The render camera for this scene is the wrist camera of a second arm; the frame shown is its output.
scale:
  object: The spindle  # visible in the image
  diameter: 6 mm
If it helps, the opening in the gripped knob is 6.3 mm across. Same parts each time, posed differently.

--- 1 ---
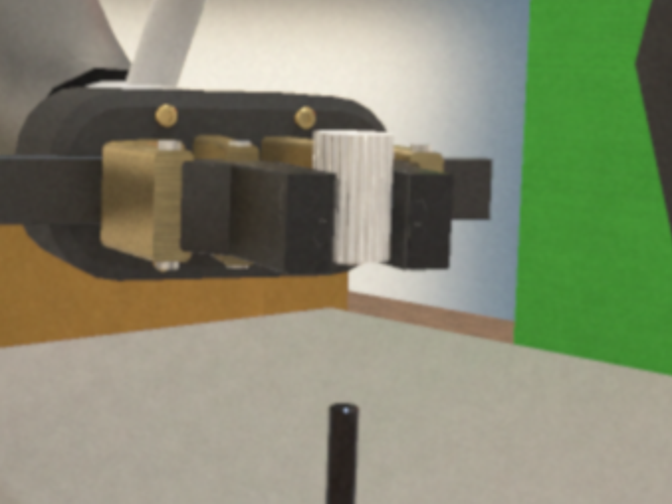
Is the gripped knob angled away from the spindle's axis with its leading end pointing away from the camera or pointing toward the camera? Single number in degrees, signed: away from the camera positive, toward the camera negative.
0
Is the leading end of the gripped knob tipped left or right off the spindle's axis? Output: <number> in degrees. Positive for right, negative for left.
0
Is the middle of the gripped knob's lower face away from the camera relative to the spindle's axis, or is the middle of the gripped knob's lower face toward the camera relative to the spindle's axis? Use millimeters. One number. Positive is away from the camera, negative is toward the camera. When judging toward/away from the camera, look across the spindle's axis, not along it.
0.0
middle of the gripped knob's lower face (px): (349, 258)

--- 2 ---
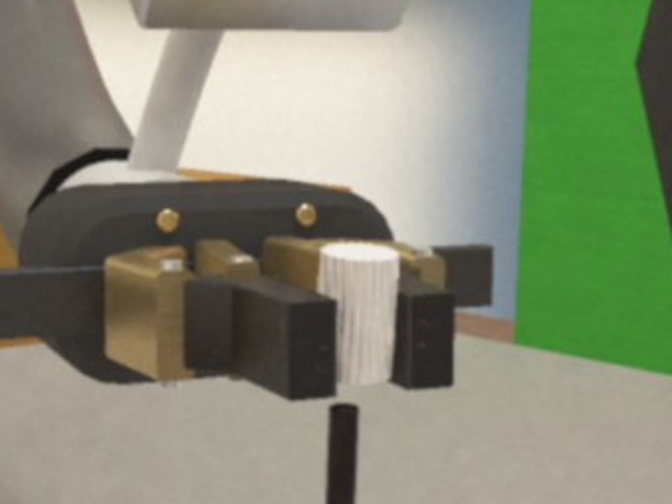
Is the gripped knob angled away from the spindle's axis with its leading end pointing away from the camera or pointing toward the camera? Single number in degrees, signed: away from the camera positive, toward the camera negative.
6
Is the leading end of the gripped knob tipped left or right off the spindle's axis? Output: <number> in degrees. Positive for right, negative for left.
-1
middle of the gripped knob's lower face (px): (352, 372)

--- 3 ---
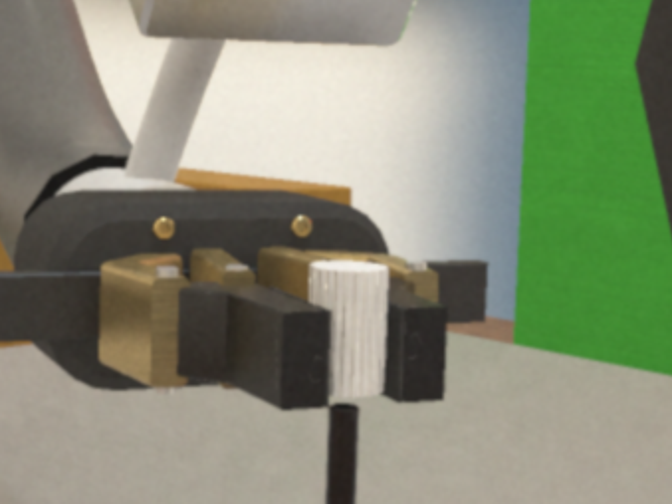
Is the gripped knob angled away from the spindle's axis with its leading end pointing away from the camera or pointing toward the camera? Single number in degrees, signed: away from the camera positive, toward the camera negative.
0
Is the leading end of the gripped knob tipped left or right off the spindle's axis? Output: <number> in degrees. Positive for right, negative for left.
0
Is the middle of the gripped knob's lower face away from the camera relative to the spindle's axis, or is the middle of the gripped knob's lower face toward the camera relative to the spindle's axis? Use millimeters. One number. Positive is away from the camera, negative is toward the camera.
0.0
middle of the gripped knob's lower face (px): (344, 388)

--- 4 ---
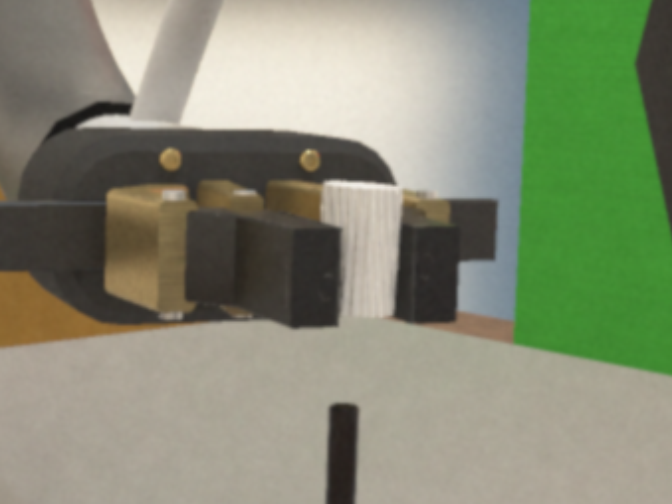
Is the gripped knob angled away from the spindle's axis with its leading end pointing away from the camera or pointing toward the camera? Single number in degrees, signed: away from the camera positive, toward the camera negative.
-1
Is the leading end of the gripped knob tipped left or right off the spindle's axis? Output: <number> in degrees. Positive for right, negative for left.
-2
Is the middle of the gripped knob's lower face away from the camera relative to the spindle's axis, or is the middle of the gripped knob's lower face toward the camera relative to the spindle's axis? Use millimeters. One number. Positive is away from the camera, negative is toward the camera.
-2.8
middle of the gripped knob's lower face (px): (353, 310)

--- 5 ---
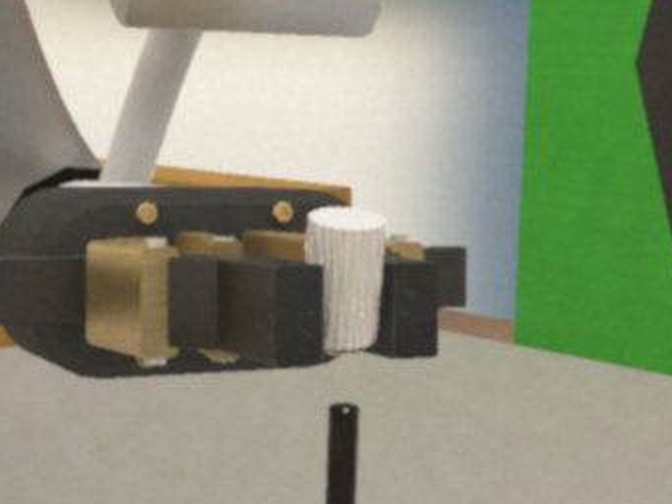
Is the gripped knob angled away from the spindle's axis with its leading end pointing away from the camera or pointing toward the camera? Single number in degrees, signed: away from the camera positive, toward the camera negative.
11
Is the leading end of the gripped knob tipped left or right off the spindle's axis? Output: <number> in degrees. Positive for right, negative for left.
-2
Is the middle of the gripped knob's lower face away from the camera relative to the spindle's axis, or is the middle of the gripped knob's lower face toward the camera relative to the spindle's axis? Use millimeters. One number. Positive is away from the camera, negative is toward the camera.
3.5
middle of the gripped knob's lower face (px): (337, 335)

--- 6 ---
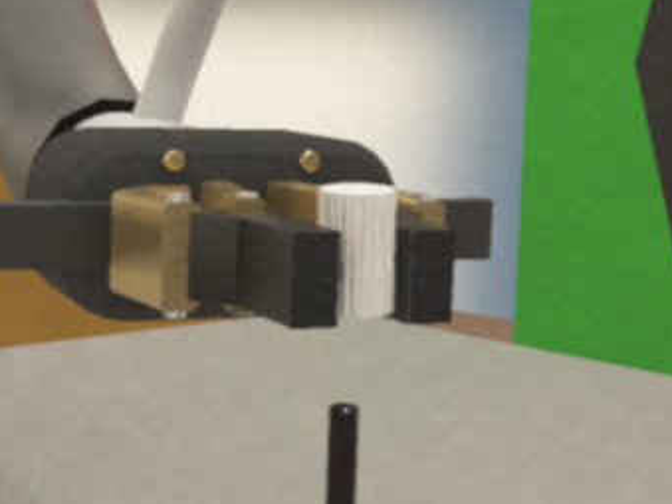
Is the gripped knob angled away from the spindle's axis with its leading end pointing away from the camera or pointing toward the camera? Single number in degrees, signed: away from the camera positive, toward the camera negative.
3
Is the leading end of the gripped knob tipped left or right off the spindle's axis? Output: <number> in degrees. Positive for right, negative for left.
1
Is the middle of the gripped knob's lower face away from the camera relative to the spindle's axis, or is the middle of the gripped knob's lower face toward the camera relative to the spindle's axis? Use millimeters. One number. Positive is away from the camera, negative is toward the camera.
6.5
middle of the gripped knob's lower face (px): (355, 309)

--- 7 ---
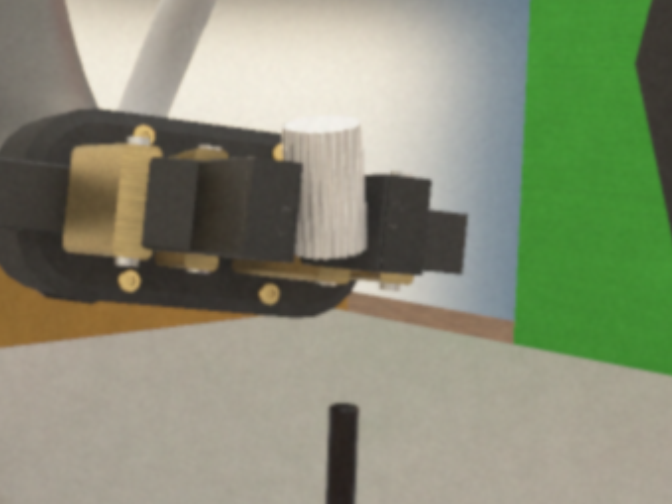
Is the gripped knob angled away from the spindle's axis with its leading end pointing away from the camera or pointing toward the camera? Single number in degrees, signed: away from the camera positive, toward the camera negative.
10
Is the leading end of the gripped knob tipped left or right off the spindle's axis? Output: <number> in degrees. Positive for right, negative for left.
4
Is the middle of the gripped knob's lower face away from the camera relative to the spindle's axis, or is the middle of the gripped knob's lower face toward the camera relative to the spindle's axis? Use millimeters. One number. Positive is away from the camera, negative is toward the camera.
-1.7
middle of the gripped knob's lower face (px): (327, 247)

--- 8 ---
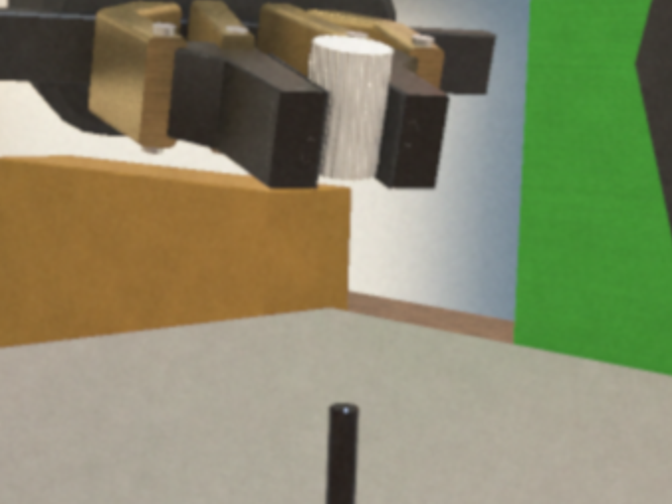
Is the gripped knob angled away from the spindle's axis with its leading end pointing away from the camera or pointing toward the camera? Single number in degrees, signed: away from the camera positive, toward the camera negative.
12
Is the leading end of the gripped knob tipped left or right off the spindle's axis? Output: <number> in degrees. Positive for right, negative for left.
-6
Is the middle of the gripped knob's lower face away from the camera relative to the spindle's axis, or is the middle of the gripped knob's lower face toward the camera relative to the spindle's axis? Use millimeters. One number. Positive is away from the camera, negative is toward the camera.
-1.4
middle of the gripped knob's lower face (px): (336, 168)
